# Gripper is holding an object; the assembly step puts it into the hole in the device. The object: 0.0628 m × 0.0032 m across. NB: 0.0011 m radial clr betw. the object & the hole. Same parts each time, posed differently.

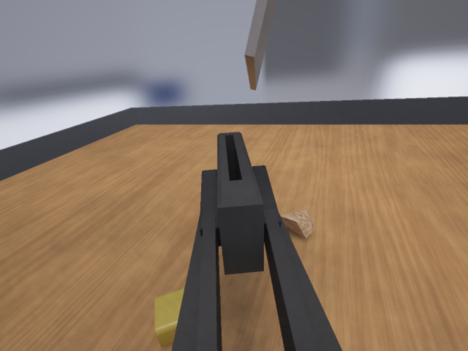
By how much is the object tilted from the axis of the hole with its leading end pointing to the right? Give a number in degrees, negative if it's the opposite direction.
-16
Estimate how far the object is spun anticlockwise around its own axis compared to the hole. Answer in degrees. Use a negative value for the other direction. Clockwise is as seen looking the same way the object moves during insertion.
-11
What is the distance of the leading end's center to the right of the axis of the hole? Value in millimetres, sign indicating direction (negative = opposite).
12
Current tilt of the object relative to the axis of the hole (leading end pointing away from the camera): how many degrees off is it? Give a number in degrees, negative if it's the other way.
-15

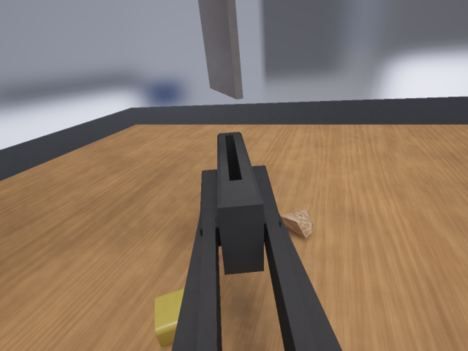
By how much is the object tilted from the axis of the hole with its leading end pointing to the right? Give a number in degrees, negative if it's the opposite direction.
2
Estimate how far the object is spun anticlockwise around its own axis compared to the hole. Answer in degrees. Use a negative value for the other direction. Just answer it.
12
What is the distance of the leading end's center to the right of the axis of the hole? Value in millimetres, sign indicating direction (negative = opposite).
-2
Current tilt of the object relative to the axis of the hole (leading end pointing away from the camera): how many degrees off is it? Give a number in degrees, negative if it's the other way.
-1

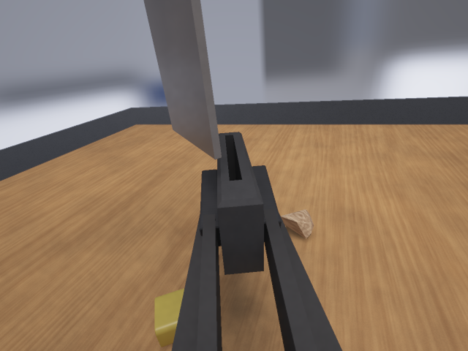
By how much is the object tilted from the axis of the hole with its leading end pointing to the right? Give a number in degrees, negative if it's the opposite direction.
2
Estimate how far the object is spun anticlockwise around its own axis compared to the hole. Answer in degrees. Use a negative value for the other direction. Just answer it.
26
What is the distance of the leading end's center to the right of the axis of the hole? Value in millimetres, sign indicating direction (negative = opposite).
-20

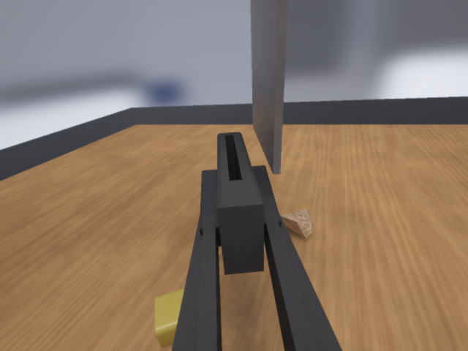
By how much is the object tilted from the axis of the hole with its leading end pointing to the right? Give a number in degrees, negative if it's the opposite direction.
0
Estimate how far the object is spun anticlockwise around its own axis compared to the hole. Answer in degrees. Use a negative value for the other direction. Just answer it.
0
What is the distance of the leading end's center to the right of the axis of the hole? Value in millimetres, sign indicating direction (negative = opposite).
18
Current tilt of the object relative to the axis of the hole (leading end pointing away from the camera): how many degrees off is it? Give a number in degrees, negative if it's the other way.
3

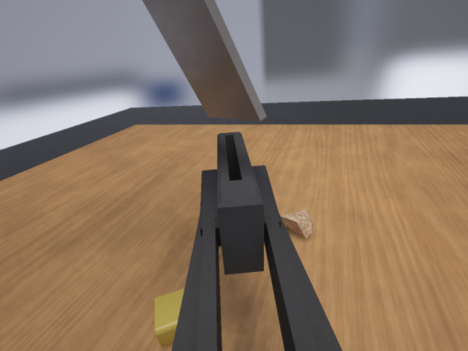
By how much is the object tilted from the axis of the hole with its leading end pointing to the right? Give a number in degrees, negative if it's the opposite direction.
24
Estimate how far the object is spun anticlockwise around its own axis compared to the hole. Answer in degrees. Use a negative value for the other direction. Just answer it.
23
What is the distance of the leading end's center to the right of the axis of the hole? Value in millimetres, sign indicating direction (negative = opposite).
1
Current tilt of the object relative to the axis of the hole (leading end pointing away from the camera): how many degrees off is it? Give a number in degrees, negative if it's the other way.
1

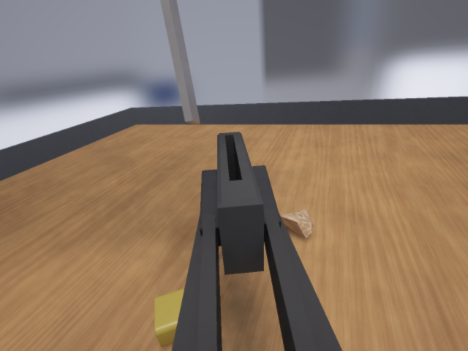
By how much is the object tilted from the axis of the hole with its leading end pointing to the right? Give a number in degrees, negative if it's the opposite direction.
4
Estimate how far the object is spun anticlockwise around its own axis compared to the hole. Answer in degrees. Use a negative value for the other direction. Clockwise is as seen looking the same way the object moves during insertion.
3
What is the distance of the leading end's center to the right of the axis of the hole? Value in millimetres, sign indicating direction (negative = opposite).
-19
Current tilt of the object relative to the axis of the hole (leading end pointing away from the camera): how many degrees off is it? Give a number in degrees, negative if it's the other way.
-15
